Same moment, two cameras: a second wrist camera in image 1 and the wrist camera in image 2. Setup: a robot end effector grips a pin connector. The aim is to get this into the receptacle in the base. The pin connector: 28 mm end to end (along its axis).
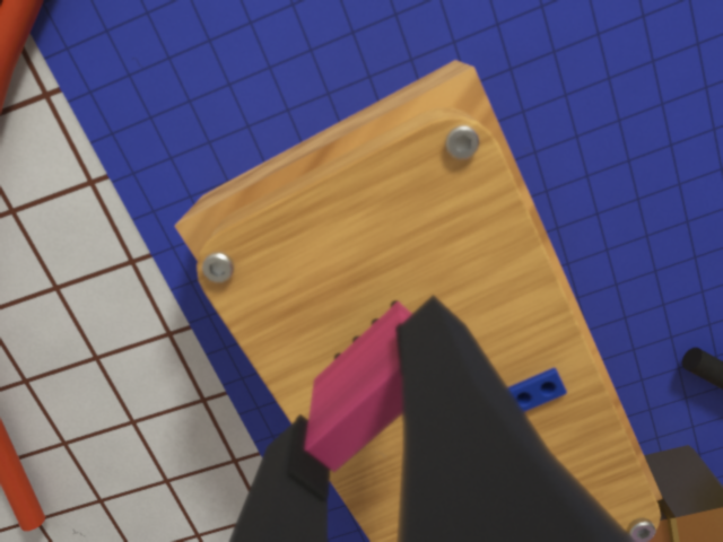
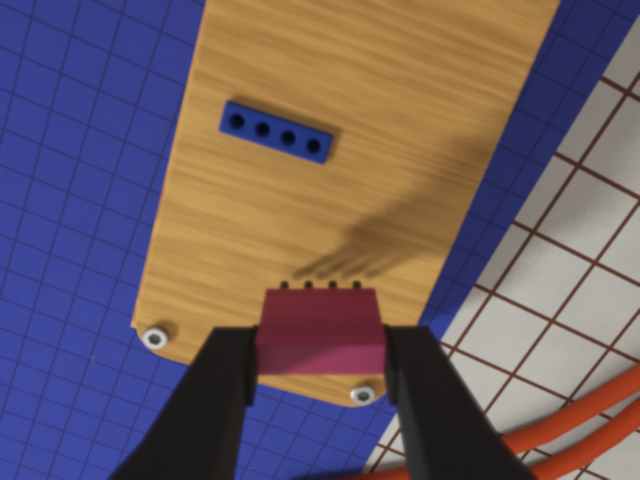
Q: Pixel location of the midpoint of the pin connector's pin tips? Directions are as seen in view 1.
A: (367, 331)
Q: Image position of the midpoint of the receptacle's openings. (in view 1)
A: (512, 404)
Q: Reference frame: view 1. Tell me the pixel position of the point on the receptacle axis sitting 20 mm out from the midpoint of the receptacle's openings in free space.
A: (538, 471)
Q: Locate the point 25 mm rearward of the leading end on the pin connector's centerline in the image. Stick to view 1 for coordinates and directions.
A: (368, 406)
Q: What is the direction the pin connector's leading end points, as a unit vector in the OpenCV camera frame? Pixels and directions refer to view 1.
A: [0.00, -0.36, 0.93]
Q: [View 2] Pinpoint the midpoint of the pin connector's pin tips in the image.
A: (320, 284)
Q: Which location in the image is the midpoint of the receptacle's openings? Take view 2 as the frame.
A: (276, 133)
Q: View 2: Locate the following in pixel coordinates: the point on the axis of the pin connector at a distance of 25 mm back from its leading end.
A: (320, 349)
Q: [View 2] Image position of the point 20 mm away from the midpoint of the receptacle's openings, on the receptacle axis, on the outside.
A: (266, 157)
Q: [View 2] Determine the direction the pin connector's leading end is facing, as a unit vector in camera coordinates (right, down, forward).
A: [0.00, -0.36, 0.93]
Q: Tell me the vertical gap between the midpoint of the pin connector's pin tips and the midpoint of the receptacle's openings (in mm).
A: 0.1 mm
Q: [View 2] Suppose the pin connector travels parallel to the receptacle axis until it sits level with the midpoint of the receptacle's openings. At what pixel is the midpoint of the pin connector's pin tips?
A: (320, 284)
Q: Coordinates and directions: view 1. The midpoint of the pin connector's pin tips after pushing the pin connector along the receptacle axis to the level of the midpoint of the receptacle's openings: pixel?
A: (367, 331)
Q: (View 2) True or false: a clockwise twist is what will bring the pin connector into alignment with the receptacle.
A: True
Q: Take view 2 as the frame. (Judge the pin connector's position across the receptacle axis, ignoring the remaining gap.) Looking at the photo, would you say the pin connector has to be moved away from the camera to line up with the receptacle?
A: No
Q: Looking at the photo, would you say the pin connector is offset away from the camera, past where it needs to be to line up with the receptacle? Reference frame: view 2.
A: Yes
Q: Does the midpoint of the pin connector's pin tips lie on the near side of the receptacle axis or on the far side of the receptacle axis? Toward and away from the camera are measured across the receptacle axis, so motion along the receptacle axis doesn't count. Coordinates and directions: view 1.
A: near side
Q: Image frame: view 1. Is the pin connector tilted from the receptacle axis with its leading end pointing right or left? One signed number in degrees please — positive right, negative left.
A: 0
